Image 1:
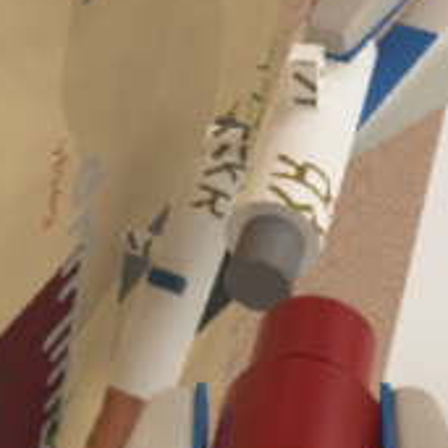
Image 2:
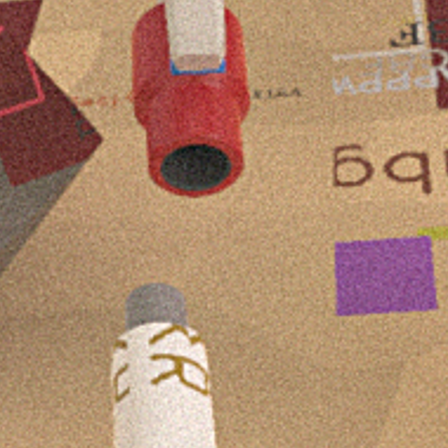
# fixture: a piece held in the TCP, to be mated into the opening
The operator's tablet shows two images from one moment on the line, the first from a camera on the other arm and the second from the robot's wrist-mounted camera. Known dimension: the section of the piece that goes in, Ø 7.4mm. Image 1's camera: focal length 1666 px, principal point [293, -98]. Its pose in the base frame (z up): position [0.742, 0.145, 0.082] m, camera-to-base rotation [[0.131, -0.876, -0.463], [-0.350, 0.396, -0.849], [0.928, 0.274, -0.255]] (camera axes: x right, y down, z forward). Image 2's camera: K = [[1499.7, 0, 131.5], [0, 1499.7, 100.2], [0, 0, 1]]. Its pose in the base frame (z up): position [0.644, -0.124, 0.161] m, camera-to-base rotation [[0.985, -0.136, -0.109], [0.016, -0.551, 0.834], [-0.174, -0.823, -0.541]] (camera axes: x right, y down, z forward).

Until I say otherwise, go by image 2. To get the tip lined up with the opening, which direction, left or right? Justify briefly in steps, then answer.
Tip at [155, 302], opening at [196, 167]
Gap along the axis ≈ 13.8 mm
Pushed straight in, it lands at [151, 212]
Its miss has a component of 46.7 px left
Scale that way ≈ 8.1 px/mm
Offset = 46.7 / 8.1 = 5.8 mm
=> right
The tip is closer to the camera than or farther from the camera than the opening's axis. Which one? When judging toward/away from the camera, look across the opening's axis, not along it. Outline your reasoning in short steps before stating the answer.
Image 2: tip at [155, 302], opening at [196, 167]
Image 1: tip at [258, 286], opening at [317, 340]
Let g be the gap along the axis, d the offset away from image 2's camera, and s the offset to the right in image 2
s ≈ -5.8 mm
In image 2 it looks 15.6 mm out along the axis: 0.75 g + 0.66 d + 0.01 s = 15.6
In image 1 it looks -7.3 mm across the axis (right is positive): -0.99 d - 0.12 s = -7.3
Solving: g = 13.8 mm, d = 8.1 mm
=> farther
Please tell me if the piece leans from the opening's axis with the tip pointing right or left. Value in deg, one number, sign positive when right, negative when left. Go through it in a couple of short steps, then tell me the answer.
Tip at [155, 302]
10 mm back along its center line: [159, 370]
If it were straight, that would be at [158, 372]
The difference has a component of 2.0 px right
At about 8.75 px/mm, that's 2.0 / 8.75 = 0.2 mm
Its tail end leans asin(0.2 / 10) = 1° that way, so its tip points left
=> -1
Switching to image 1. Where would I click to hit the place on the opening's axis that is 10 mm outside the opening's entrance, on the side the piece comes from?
[329, 274]
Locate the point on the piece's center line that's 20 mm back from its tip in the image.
[294, 173]
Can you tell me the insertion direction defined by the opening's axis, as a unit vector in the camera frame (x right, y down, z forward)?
[-0.14, 0.45, -0.88]
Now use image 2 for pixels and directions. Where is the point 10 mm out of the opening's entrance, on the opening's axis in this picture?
[200, 231]
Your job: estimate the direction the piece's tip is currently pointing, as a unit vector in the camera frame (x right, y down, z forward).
[-0.04, -0.68, 0.74]
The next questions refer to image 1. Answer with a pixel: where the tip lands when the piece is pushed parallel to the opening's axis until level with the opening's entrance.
[235, 377]
